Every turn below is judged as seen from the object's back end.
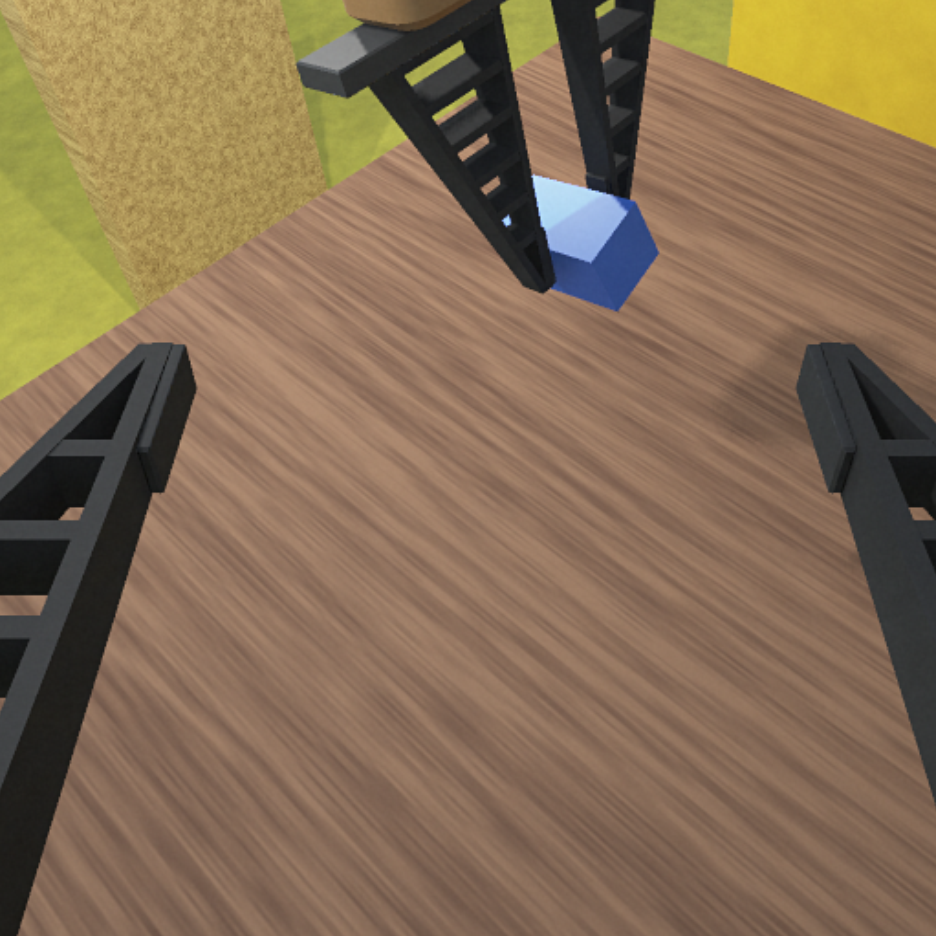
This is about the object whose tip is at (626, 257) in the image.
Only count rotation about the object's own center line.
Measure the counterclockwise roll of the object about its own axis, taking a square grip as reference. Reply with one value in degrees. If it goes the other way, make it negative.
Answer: -17
